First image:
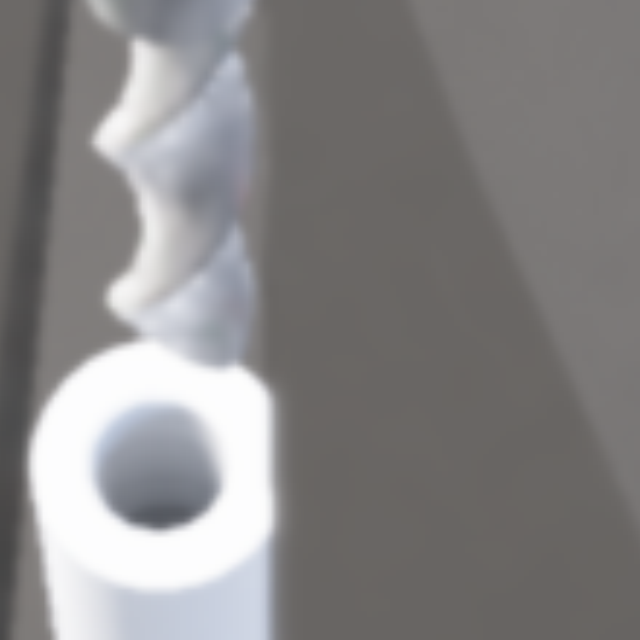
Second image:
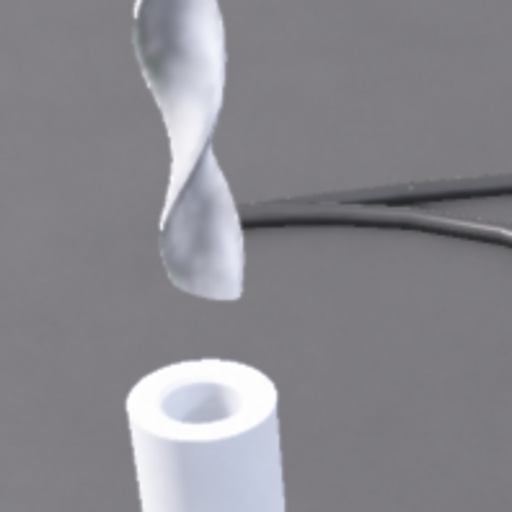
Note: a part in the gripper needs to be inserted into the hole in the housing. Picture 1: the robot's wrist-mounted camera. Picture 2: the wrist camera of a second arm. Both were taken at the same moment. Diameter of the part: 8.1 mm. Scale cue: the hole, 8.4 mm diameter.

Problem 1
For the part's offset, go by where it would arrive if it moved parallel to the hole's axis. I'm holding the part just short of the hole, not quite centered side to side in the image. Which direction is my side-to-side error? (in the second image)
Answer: Rightward.
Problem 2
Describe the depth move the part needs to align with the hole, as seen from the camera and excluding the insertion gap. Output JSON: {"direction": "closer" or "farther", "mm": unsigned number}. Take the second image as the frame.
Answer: {"direction": "closer", "mm": 4.0}
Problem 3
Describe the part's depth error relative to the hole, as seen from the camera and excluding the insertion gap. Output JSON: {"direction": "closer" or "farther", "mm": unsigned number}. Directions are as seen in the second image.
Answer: {"direction": "farther", "mm": 4.0}
